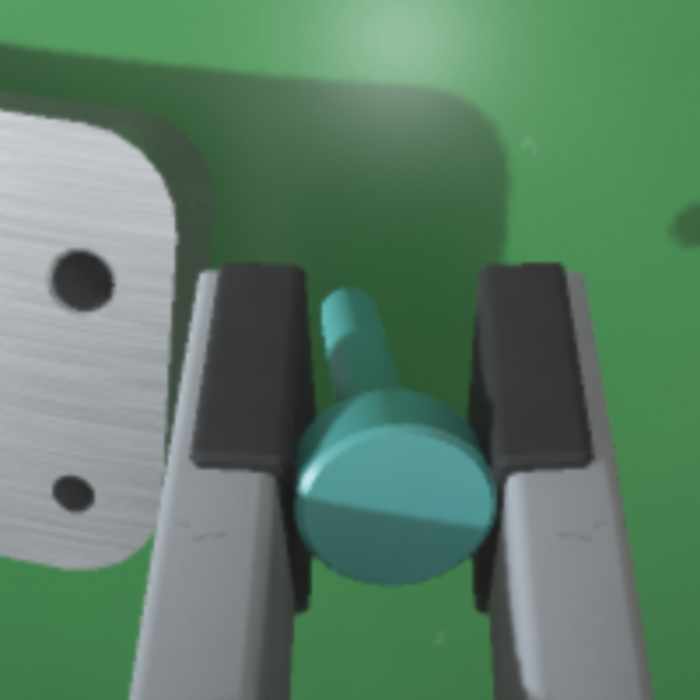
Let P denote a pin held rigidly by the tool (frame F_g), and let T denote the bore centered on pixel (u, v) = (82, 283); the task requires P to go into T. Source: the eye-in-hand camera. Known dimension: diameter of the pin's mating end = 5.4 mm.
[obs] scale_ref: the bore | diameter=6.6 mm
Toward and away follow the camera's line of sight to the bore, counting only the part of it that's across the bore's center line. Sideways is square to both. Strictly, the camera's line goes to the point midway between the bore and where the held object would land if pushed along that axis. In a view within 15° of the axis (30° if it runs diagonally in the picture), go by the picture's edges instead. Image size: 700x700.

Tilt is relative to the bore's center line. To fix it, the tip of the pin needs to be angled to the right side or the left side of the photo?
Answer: It needs to be angled to the right side.
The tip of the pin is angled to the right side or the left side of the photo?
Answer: It is angled to the left side.
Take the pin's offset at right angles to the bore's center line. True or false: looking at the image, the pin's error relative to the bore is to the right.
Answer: True
